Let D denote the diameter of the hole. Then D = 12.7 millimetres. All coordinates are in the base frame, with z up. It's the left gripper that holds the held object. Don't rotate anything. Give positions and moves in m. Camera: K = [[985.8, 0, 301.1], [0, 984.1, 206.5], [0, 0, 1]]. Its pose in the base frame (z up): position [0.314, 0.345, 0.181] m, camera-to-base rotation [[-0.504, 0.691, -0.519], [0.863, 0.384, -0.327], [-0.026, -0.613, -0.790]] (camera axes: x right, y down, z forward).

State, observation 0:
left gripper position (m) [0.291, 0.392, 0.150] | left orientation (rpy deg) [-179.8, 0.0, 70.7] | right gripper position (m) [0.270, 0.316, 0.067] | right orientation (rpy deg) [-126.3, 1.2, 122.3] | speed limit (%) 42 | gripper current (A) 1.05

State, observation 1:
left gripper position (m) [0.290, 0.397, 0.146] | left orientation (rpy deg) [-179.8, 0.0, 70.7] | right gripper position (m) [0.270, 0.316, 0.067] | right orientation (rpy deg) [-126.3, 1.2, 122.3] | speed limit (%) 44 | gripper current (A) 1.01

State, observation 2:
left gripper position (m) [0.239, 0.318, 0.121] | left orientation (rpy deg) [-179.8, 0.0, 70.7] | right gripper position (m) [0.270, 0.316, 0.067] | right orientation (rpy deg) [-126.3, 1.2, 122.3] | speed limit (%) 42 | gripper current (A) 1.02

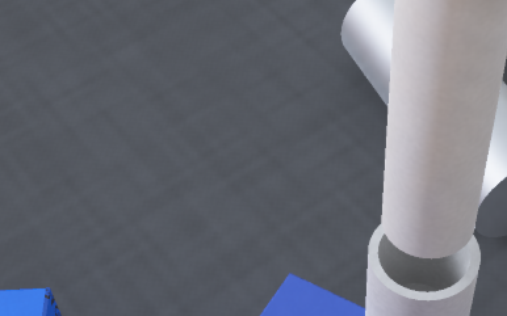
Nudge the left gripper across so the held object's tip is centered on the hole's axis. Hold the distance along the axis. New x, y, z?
[0.239, 0.318, 0.121]

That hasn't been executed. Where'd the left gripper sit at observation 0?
[0.291, 0.392, 0.150]

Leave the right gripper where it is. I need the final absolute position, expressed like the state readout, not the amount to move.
[0.270, 0.316, 0.067]
